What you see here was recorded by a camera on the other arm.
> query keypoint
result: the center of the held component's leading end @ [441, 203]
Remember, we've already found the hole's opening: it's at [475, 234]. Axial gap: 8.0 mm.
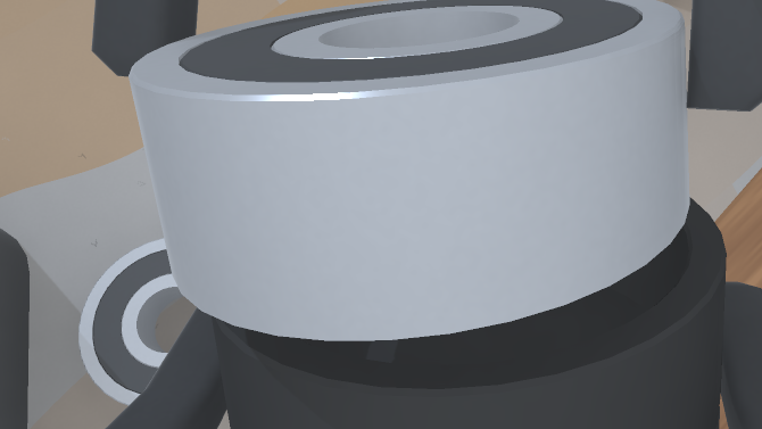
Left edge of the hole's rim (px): [255, 253]
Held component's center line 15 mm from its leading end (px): [422, 39]
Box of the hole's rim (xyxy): [250, 160, 688, 361]
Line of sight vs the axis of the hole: 64°
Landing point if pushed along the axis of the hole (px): [447, 282]
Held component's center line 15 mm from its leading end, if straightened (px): [429, 39]
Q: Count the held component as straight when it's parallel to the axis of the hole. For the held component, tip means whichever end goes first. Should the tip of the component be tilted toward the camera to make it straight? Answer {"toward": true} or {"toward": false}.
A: {"toward": false}
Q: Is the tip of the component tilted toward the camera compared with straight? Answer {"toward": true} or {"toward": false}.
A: {"toward": true}
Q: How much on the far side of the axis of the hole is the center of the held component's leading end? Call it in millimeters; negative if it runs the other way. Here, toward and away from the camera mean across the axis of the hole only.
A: -10
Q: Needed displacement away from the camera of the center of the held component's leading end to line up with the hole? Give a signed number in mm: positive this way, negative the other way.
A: 10
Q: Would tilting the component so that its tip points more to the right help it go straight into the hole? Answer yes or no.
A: no
